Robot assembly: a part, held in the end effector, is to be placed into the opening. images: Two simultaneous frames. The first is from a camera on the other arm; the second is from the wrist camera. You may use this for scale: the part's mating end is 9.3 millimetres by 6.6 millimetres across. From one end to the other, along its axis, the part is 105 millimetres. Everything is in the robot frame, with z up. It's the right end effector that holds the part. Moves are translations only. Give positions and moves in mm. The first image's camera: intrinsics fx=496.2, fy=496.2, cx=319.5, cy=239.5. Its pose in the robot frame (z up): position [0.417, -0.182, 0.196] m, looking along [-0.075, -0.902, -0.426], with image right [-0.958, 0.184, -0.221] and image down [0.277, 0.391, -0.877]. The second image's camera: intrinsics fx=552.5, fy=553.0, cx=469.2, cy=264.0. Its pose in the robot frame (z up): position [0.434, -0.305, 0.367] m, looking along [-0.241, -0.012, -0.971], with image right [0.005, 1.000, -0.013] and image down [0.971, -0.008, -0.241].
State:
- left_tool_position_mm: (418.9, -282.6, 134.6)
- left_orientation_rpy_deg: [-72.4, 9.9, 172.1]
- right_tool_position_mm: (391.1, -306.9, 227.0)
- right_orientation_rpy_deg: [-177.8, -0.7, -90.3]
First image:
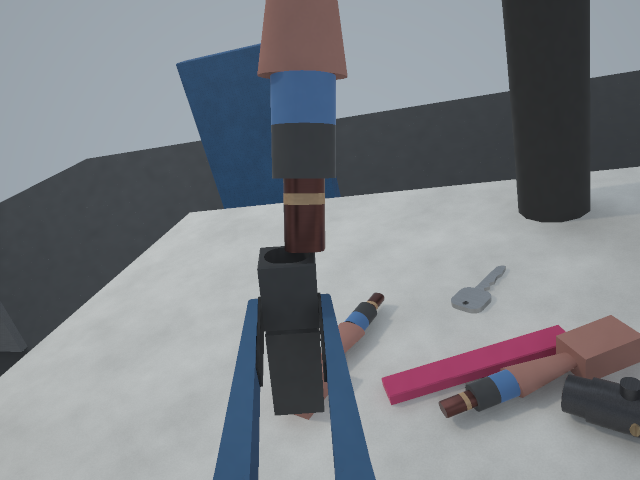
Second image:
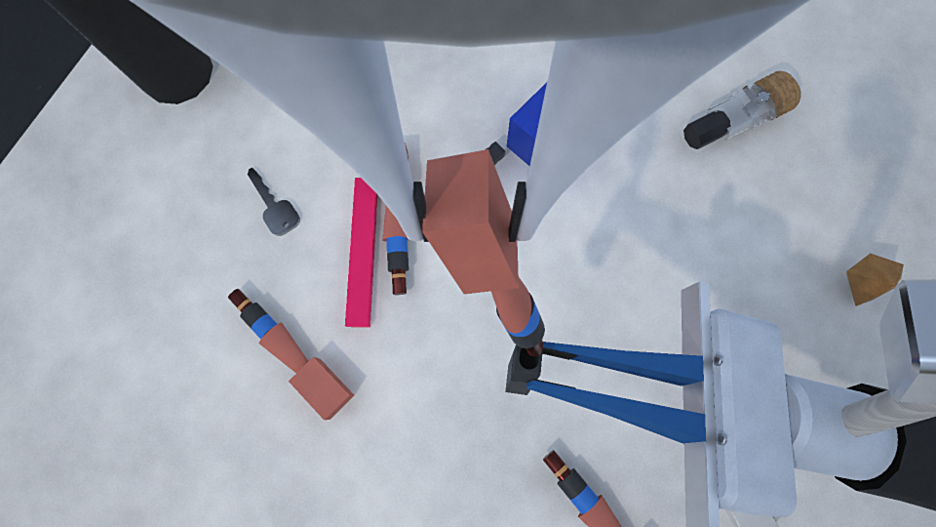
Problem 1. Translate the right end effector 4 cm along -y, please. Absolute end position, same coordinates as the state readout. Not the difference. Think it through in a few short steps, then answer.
Now at (391.1, -306.9, 227.0)
Move by (0.0, -40.0, 0.0)
x: 391.1 + 0.0 = 391.1
y: -306.9 - 40.0 = -346.9
z: 227.0 + 0.0 = 227.0
So: (391.1, -346.9, 227.0)
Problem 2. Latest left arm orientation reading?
[-72.4, 9.9, 172.1]
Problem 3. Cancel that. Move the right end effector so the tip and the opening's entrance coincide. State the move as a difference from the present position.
(4.2, -2.3, -0.9)
